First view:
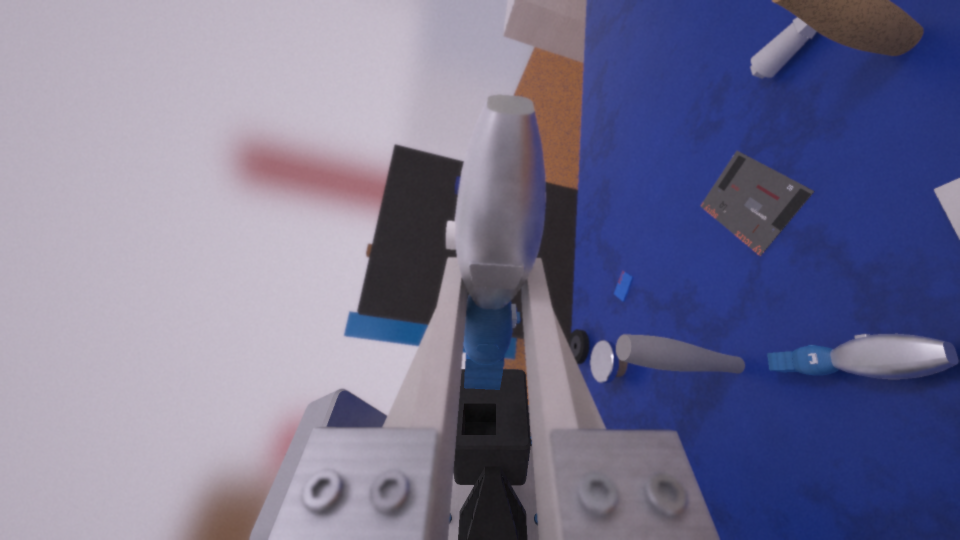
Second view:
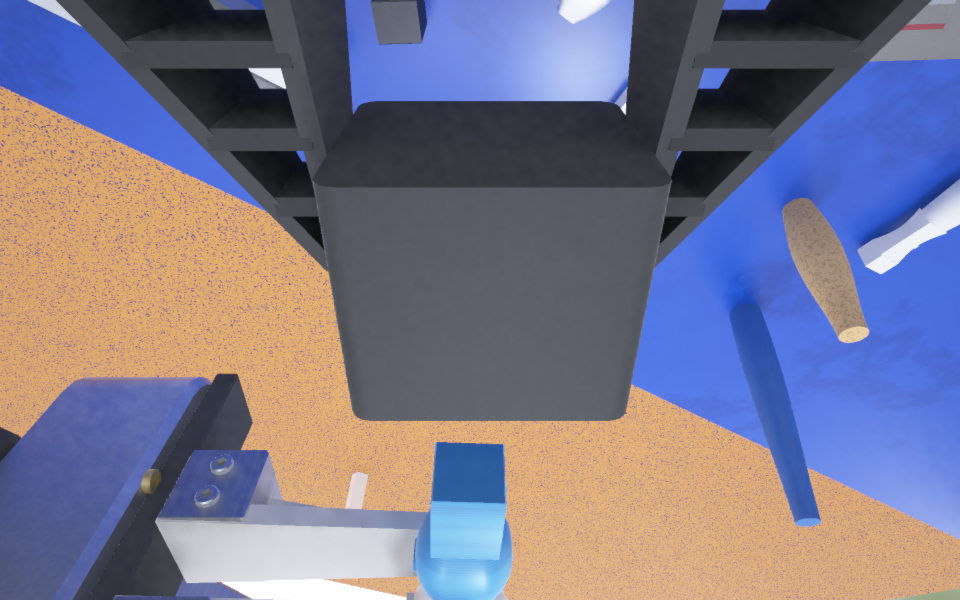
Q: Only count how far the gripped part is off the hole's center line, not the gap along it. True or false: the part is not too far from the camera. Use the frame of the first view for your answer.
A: False
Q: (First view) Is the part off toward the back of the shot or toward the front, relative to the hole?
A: Toward the back
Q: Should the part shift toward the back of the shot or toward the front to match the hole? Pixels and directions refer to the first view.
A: Toward the front
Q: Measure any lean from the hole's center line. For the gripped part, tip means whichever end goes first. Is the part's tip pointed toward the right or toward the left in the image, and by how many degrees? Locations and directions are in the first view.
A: Toward the left, 4°
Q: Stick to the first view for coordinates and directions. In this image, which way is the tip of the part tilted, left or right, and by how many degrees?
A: Left, 4 degrees
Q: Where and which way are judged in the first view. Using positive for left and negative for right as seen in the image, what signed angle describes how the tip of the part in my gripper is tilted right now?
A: 4°
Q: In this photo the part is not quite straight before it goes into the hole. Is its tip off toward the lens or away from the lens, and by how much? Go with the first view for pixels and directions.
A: Away from the lens, 3°
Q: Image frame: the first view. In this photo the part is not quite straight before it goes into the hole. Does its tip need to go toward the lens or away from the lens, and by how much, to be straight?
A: Toward the lens, 3°
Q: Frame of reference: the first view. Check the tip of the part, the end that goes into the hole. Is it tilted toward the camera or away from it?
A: Away from it
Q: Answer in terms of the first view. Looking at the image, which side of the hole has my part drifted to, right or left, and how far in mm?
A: Right, 1.6 mm
